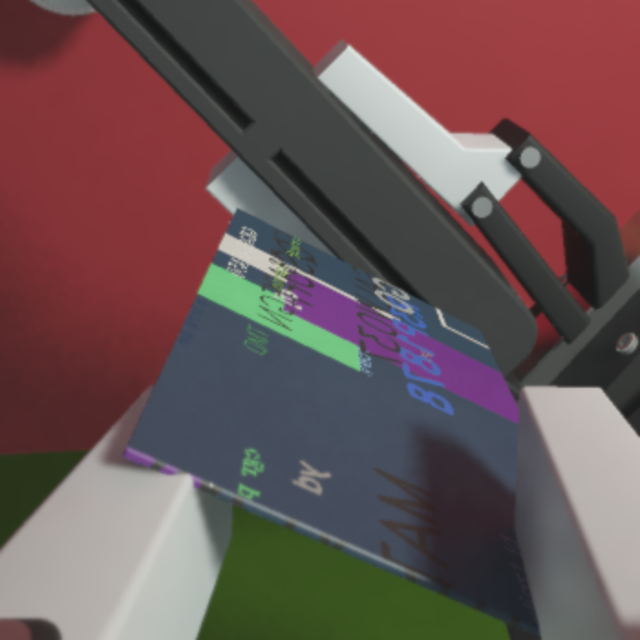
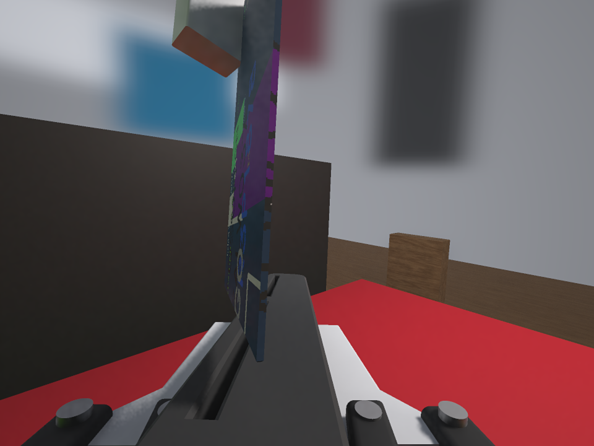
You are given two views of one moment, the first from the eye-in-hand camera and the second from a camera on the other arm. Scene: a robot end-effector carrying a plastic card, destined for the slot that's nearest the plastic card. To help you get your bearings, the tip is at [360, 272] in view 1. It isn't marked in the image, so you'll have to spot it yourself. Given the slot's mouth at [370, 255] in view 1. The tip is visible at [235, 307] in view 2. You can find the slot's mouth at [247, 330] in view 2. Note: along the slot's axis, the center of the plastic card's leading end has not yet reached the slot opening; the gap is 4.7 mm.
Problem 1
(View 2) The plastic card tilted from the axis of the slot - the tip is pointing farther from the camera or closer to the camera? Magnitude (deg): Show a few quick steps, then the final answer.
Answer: Tip at [235, 307]
50 mm back along its center line: [248, 82]
If it were straight, that would be at [250, 81]
The difference has a component of 1.0 px farther from the camera
At about 2.47 px/mm, that's 1.0 / 2.47 = 0.4 mm
Its back end leans asin(0.4 / 50) = 0° that way
So: 0 deg
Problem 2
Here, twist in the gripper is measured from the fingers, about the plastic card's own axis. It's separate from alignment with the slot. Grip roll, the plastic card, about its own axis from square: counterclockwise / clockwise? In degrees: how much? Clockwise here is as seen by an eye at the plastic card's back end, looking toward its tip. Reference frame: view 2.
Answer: Clockwise, 27 deg
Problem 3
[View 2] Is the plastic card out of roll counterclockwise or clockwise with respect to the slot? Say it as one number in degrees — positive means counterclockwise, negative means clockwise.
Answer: 19
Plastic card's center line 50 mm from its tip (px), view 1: [377, 389]
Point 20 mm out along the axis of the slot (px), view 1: [378, 287]
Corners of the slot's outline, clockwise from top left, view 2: [259, 300], [267, 301], [214, 416], [191, 415]
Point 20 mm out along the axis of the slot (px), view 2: [253, 236]
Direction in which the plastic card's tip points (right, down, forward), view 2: [-0.04, 1.00, -0.07]
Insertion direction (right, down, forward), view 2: [-0.05, 1.00, -0.07]
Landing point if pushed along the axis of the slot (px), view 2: [233, 330]
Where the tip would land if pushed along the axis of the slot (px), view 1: [359, 265]
